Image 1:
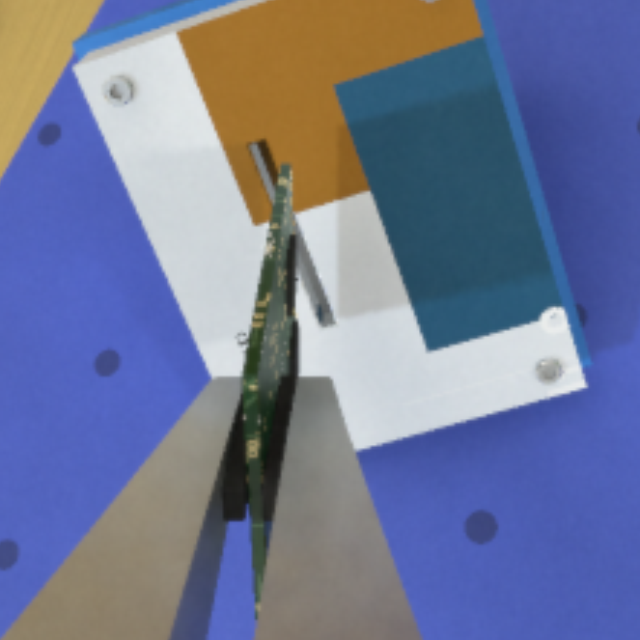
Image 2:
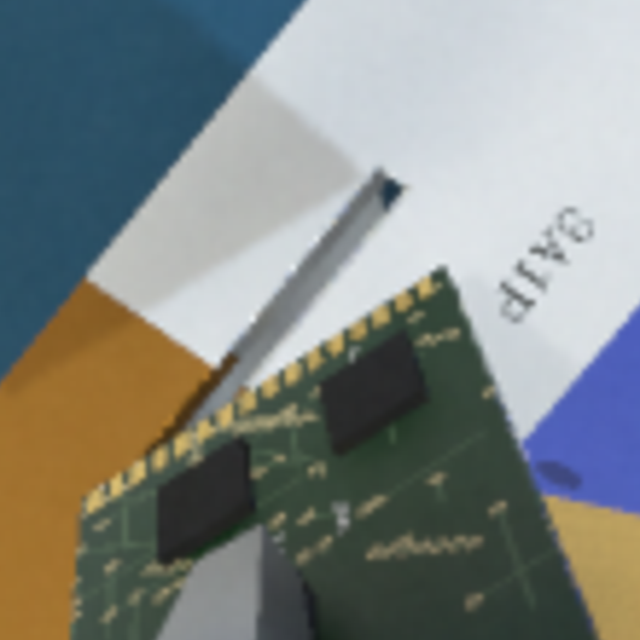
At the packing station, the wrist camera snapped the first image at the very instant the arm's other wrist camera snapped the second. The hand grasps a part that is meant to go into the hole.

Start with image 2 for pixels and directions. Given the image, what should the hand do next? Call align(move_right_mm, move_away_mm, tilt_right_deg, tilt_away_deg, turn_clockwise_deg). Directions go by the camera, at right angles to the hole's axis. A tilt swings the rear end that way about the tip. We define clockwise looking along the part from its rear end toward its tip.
align(-0.1, 0.1, 0, 2, -19)
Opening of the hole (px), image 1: x=294, y=238
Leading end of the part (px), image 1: x=289, y=263
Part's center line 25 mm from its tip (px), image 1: x=279, y=338
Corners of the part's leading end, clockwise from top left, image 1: x=280, y=162, x=291, y=162, x=297, y=355, x=287, y=355
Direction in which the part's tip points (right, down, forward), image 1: [-0.01, -0.44, 0.90]
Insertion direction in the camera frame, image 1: [0.02, -0.42, 0.91]
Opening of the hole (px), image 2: x=260, y=340
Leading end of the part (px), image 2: x=267, y=389
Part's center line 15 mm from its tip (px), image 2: x=277, y=467
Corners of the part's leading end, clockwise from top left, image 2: x=81, y=497, x=443, y=263, x=454, y=279, x=93, y=513
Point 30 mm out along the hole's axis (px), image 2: x=279, y=508
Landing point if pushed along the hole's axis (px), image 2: x=261, y=339
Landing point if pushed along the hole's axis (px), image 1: x=294, y=239
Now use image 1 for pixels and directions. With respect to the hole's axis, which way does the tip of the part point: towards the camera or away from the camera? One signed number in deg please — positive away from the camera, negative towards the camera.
-1
